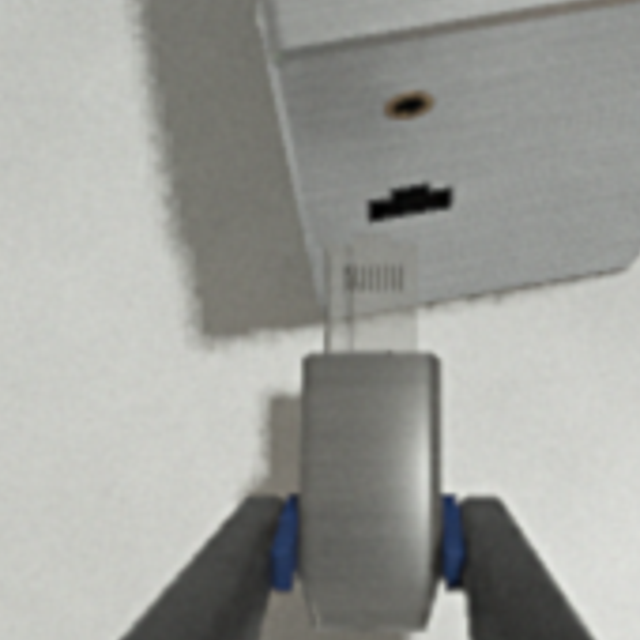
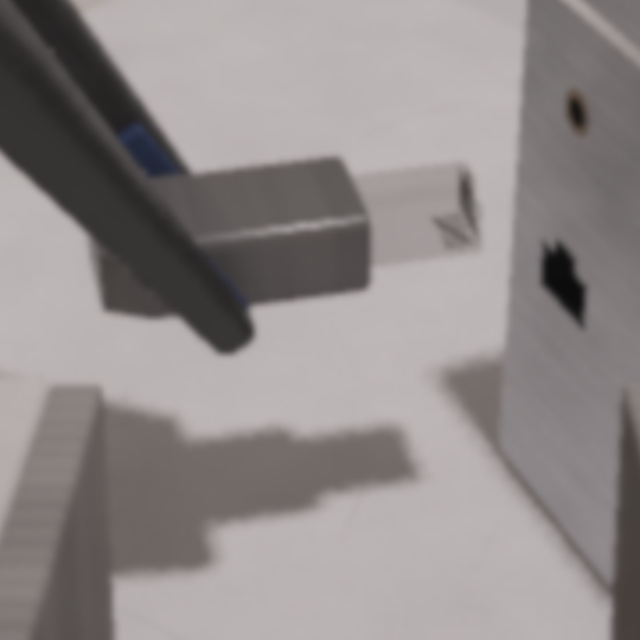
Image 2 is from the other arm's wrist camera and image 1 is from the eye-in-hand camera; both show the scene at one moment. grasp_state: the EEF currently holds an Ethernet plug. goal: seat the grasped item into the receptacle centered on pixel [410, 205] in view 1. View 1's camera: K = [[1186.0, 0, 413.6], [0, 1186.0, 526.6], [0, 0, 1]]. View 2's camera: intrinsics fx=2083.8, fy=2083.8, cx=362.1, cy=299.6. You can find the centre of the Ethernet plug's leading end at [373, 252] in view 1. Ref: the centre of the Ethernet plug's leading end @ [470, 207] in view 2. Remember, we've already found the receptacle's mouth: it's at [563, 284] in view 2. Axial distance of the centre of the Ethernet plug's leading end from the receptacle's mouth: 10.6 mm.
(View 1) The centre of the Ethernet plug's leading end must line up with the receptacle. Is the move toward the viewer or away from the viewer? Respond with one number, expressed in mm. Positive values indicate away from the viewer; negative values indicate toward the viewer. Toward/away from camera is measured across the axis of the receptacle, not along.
+11

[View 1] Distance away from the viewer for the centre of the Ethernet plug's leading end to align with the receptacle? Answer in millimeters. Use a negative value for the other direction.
+11

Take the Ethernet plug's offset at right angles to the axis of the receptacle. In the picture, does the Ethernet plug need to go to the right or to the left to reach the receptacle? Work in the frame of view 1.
It needs to go to the right.

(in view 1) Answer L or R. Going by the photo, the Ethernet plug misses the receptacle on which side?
L

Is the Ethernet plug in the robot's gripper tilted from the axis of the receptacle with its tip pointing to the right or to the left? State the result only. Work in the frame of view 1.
right

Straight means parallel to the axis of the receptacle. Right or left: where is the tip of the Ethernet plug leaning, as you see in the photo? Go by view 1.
right

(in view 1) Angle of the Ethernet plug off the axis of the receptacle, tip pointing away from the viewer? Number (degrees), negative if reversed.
0
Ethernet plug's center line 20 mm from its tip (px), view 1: [372, 403]
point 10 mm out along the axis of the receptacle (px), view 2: [494, 301]
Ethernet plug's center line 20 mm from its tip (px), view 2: [317, 227]
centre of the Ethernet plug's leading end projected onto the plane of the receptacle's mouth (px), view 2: [543, 190]
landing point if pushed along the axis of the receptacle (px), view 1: [358, 176]

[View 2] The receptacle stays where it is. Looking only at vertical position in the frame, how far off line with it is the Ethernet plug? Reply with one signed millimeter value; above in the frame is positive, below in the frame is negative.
+13 mm

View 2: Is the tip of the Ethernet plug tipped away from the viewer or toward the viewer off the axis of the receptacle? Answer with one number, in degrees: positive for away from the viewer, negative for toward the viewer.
-9

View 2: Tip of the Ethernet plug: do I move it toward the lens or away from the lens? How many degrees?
Away from the lens, 9°
